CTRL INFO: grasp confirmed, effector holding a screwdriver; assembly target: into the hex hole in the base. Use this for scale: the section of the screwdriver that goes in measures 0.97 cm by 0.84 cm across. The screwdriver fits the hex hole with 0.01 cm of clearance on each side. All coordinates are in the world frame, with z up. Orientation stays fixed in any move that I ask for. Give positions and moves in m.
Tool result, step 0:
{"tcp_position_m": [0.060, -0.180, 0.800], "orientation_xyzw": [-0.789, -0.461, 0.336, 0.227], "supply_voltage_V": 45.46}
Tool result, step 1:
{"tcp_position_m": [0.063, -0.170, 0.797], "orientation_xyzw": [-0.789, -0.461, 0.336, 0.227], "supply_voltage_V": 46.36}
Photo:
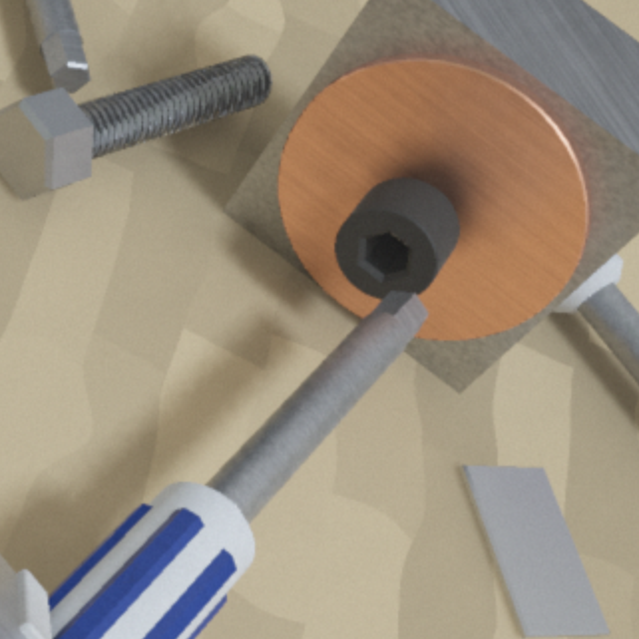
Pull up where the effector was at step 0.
[0.060, -0.180, 0.800]
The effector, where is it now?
[0.063, -0.170, 0.797]
